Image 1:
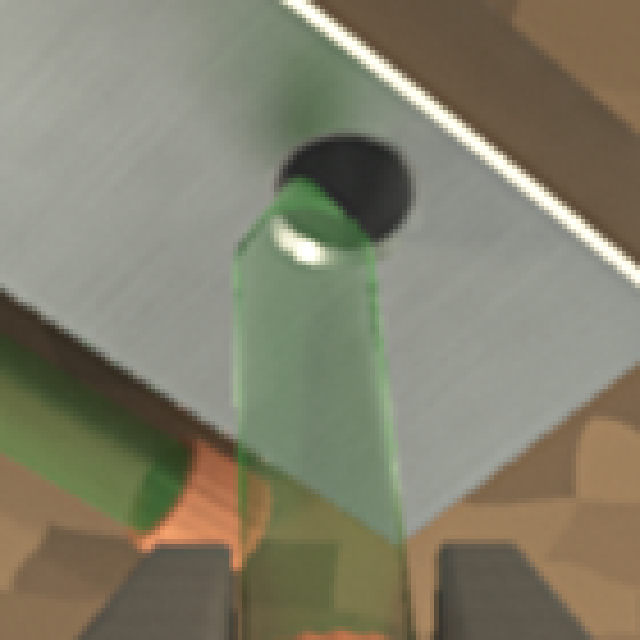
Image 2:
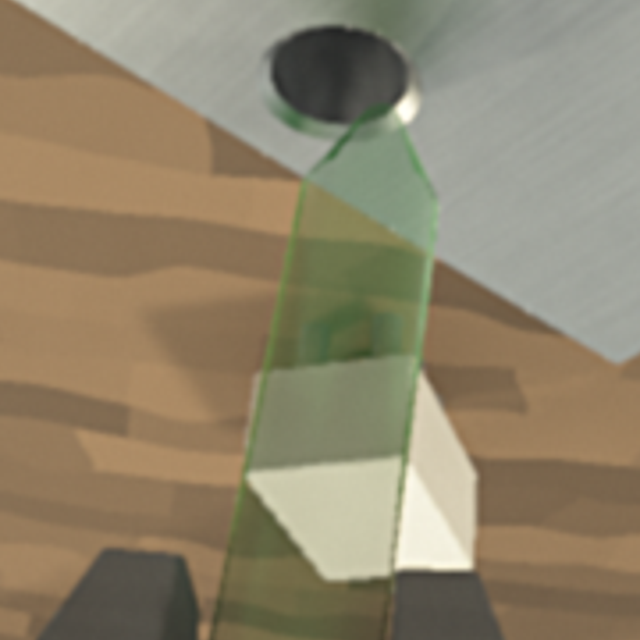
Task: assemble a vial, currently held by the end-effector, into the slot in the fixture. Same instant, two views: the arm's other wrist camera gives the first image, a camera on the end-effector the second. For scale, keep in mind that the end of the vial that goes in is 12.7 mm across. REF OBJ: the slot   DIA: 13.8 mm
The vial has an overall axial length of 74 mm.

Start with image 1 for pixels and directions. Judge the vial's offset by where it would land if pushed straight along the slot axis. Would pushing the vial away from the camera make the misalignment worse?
No
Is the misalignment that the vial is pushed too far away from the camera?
No
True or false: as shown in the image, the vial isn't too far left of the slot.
False
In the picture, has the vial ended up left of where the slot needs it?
Yes
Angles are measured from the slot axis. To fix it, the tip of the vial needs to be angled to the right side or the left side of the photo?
It needs to be angled to the right side.
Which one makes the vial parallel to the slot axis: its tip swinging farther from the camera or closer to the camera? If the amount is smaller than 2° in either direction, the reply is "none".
none
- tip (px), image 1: (299,192)
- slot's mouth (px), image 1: (344,200)
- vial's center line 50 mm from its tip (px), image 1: (324,576)
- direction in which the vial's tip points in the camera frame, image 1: [-0.05, -0.73, 0.69]
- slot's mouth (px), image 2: (338,85)
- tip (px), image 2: (382,114)
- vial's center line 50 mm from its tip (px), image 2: (306,584)
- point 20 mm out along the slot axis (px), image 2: (320,247)
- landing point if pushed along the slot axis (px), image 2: (384,102)
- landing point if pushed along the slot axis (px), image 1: (299,183)
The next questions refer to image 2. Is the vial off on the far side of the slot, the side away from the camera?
Yes
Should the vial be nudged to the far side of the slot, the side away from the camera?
No
